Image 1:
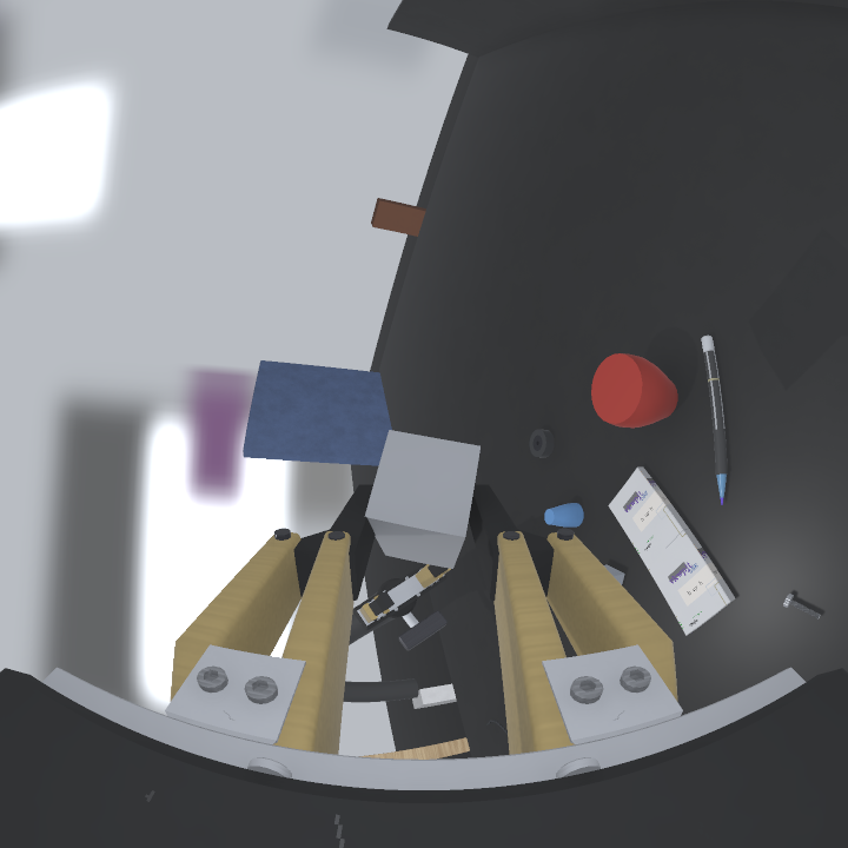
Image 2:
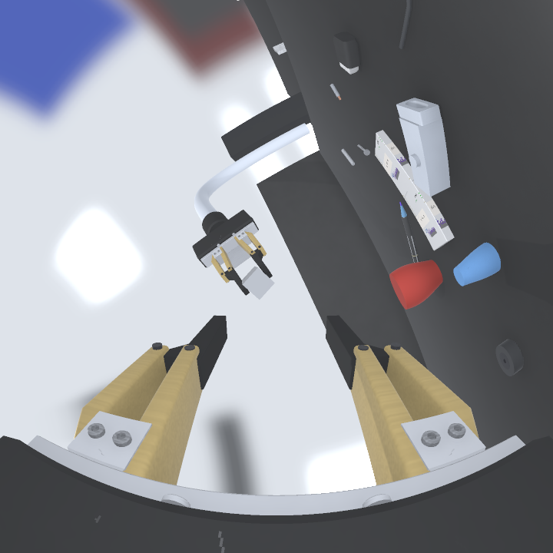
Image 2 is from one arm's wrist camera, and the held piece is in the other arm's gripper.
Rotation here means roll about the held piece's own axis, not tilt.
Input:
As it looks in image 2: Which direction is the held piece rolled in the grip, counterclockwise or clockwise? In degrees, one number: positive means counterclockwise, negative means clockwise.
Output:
12
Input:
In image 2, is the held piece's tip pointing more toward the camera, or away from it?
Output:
toward
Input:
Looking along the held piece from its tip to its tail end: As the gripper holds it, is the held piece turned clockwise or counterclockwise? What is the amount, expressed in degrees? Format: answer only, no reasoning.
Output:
12° counterclockwise
